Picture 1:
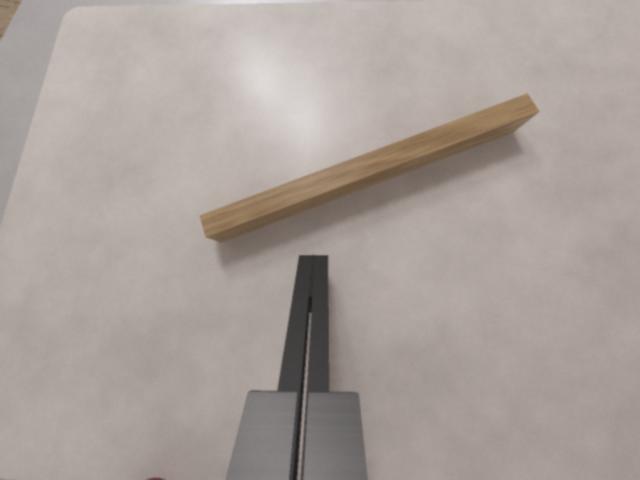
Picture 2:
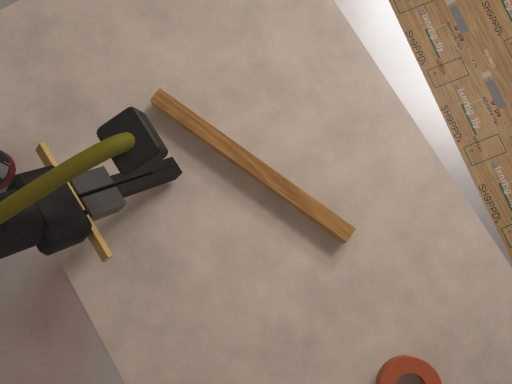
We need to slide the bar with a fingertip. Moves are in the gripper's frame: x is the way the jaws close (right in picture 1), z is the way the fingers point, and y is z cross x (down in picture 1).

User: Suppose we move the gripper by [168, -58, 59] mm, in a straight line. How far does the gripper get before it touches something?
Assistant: All the way

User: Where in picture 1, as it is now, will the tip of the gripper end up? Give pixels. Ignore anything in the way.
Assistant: [540, 149]
